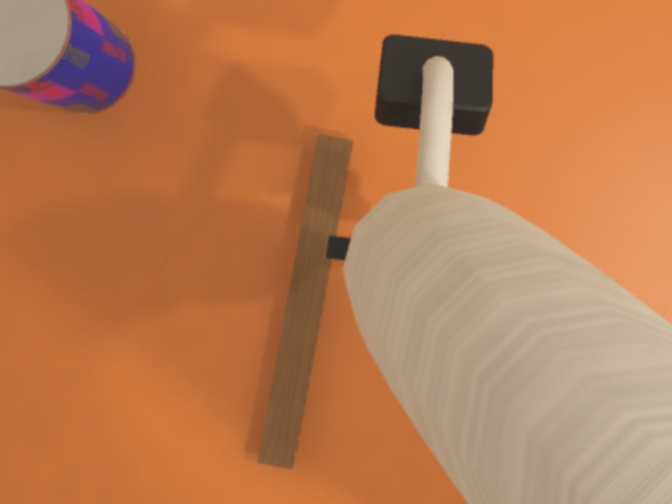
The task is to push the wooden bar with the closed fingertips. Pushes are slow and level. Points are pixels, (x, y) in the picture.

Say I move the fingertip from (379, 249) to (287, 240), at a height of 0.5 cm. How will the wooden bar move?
It slides, and turns counterclockwise by about 20° (seen from above).
